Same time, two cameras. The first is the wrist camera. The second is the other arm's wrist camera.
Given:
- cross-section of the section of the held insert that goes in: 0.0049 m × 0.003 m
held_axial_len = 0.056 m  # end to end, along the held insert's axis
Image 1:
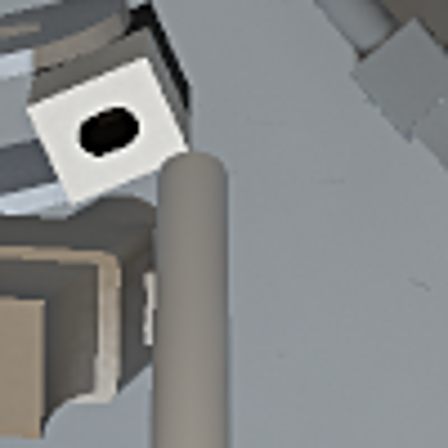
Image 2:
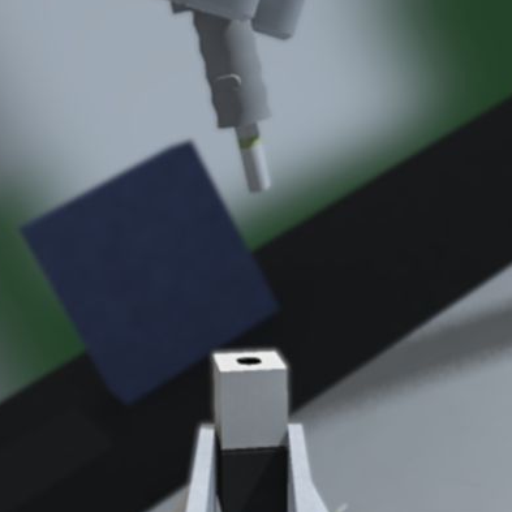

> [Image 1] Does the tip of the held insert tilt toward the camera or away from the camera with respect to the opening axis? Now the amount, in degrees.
7.7° away
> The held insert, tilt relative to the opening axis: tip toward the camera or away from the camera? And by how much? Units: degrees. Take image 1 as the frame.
7.7° away
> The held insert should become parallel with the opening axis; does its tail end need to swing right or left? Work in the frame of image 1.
right
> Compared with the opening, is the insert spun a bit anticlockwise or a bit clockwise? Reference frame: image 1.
clockwise
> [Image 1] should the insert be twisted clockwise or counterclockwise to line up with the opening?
counterclockwise
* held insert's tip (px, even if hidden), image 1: (152, 229)
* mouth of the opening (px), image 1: (108, 131)
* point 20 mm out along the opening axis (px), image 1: (100, 195)
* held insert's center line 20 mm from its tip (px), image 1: (93, 268)
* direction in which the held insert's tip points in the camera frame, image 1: [0.23, -0.15, 0.96]
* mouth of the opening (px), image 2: (248, 360)
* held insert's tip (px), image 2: (260, 188)
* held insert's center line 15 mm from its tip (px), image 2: (238, 95)
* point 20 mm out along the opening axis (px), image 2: (246, 232)
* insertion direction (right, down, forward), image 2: [0.02, 1.00, 0.09]
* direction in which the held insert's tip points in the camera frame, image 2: [0.22, 0.95, 0.24]
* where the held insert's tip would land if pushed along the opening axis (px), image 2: (262, 354)
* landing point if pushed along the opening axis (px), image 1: (157, 141)
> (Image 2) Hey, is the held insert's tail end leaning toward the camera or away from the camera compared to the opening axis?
toward
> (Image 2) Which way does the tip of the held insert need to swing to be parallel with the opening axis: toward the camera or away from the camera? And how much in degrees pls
9.0° toward
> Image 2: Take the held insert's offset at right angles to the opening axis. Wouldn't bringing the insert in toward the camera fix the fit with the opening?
Yes
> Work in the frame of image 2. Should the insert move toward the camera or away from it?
toward
